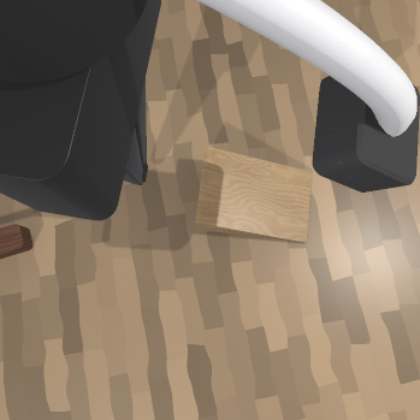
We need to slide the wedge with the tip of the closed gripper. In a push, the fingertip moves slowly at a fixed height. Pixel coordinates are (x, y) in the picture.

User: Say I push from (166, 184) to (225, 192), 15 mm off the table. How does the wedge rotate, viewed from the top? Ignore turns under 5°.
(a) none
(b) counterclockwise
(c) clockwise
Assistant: a

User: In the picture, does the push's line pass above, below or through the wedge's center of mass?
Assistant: Through it

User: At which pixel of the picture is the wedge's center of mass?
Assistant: (240, 195)

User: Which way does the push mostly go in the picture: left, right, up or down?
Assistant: right
